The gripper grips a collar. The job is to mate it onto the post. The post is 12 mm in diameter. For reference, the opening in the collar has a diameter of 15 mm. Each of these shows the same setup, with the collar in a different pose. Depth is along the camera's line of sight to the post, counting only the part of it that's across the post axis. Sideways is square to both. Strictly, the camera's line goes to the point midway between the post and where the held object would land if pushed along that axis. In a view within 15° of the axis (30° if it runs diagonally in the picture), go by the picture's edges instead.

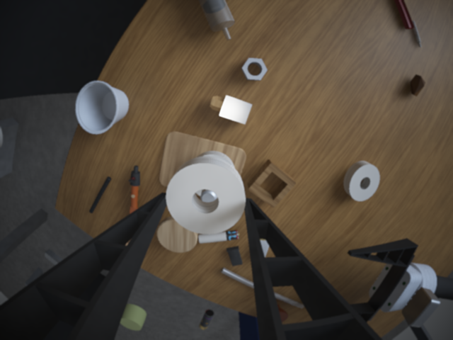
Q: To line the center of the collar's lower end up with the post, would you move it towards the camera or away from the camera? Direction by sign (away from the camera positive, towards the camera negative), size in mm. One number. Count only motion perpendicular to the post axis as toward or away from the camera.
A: +16.2
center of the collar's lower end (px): (207, 191)
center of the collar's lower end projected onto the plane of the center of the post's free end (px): (209, 178)
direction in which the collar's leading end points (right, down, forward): [0.00, -0.32, 0.95]

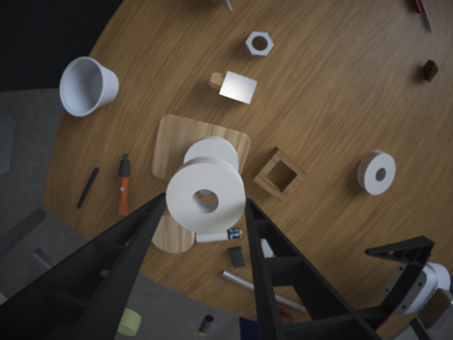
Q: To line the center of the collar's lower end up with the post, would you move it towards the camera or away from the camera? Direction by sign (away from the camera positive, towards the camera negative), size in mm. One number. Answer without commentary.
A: -1.6
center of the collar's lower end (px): (207, 191)
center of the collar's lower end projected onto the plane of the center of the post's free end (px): (207, 191)
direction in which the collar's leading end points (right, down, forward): [0.00, -0.32, 0.95]

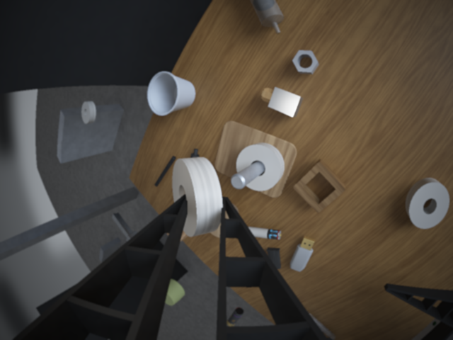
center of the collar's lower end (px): (205, 194)
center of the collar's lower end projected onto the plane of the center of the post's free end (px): (236, 175)
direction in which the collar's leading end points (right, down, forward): [0.87, -0.09, 0.48]

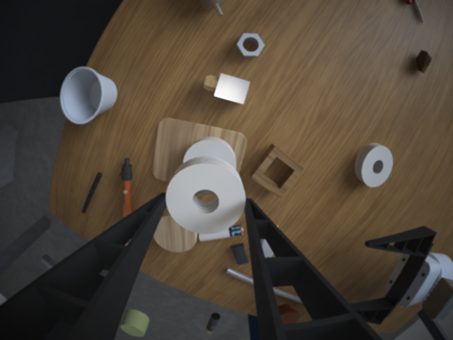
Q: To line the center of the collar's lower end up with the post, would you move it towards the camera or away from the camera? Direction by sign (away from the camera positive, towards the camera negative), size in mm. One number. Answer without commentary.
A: +0.4
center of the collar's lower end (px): (206, 191)
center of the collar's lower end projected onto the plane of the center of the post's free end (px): (207, 187)
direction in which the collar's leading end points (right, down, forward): [-0.06, -0.34, 0.94]
